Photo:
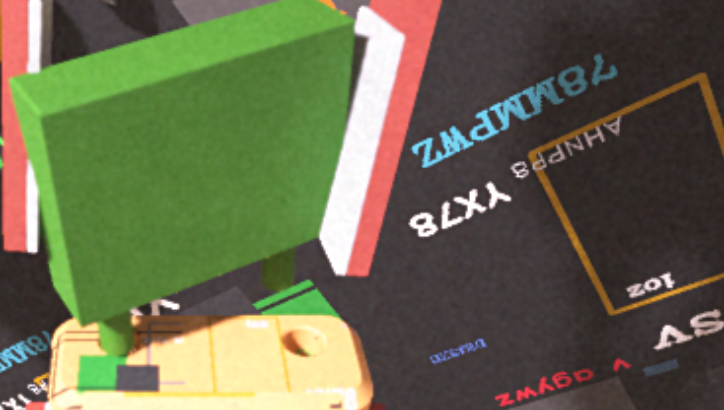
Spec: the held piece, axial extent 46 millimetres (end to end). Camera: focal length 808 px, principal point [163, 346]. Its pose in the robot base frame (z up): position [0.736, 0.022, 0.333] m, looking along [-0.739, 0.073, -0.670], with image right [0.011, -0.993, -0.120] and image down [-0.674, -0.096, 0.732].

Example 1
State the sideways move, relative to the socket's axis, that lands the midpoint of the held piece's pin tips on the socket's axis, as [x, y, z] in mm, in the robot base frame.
[0.3, -2.5, 4.5]

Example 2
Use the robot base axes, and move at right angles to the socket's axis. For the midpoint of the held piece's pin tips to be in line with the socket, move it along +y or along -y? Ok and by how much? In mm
-y, 2 mm

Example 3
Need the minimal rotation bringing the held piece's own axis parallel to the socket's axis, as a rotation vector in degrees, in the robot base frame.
[0, 1, -5]

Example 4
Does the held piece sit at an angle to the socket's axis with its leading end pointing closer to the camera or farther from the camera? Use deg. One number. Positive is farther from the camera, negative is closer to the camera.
1

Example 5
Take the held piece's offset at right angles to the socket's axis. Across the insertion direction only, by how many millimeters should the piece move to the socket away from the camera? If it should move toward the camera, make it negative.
-5 mm

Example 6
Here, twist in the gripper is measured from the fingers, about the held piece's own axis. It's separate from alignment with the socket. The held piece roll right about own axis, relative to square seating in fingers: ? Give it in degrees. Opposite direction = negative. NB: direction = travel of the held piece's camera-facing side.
26

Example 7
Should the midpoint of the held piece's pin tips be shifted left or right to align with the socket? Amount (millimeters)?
Right, 2 mm

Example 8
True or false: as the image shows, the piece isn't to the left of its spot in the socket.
False

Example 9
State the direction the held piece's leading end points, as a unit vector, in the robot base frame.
[-1.00, -0.09, 0.04]

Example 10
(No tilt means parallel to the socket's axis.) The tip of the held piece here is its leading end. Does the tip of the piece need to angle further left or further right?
Further left

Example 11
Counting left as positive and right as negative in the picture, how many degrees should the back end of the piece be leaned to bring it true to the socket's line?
-5°

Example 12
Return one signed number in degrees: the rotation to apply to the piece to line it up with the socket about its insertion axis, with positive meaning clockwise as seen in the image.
26
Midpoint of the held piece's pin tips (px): [200, 314]
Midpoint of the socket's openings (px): [212, 340]
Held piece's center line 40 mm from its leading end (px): [188, 92]
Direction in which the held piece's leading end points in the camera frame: [0.07, 0.71, 0.70]
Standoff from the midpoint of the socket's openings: 2 mm
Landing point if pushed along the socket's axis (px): [199, 321]
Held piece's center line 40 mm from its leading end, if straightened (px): [215, 91]
